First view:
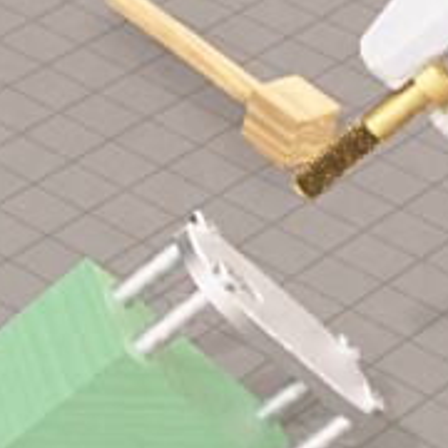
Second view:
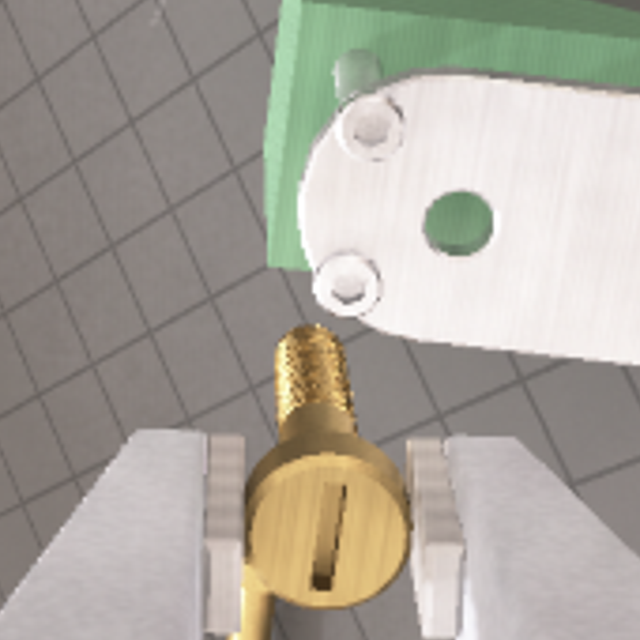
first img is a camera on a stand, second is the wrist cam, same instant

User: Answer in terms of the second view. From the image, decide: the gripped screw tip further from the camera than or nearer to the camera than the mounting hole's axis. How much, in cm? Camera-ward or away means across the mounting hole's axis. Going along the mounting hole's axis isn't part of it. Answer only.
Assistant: further, 0.1 cm
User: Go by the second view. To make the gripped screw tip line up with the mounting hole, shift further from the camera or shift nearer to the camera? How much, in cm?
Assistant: nearer, 0.1 cm
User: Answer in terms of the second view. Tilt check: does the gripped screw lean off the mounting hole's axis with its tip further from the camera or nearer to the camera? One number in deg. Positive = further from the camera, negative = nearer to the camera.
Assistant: +1
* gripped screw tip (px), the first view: (300, 189)
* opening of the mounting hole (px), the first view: (248, 288)
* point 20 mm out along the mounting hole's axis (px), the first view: (337, 217)
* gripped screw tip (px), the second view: (309, 356)
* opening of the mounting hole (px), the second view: (460, 225)
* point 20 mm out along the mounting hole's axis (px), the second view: (487, 306)
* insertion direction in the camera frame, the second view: [0.04, -0.28, 0.96]
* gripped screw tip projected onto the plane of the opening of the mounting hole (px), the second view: (302, 267)
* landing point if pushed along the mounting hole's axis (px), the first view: (207, 264)
